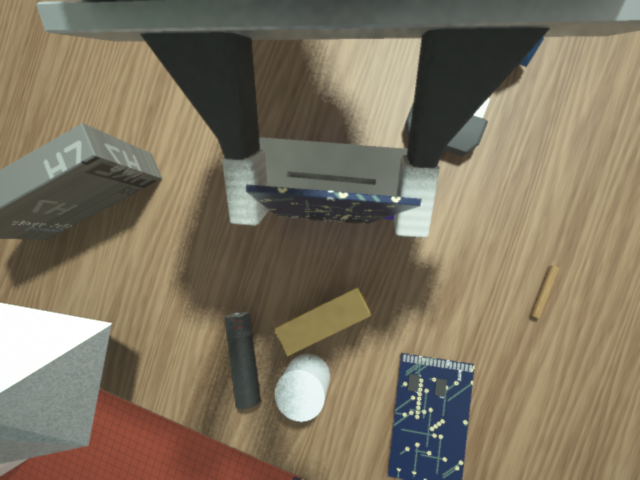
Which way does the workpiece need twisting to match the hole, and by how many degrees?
Clockwise, 2°

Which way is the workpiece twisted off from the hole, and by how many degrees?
Counterclockwise, 2°

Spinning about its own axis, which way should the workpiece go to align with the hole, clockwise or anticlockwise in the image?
It should go clockwise.

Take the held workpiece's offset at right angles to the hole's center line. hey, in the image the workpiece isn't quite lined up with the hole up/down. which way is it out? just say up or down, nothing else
down

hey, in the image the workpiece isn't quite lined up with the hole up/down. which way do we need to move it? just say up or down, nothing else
up

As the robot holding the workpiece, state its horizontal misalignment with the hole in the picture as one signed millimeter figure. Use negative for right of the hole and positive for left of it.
+2.8 mm

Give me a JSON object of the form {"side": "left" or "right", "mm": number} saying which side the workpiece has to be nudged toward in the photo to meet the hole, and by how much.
{"side": "right", "mm": 2.8}

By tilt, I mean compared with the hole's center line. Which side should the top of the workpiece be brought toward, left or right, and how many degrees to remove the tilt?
Left, 9°

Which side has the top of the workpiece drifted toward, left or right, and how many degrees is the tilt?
Right, 9°
